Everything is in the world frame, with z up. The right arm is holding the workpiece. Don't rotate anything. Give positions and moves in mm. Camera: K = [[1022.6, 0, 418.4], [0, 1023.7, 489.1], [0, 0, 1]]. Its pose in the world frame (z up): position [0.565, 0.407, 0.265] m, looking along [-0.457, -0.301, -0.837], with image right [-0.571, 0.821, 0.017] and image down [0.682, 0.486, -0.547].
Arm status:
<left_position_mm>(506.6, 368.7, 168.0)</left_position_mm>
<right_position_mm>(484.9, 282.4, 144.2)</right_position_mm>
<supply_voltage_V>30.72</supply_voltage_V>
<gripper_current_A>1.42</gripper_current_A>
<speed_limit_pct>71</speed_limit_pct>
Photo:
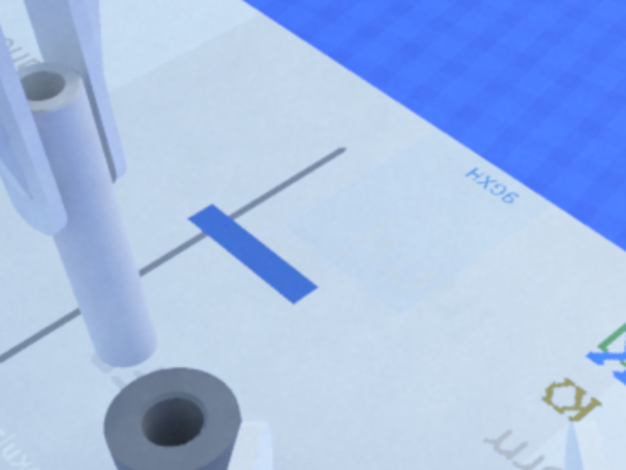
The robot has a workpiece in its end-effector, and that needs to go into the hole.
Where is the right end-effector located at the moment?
(484.9, 282.4, 144.2)
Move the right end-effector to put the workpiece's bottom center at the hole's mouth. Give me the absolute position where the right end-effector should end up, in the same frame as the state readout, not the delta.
(488.9, 295.6, 133.6)
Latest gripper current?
1.42 A
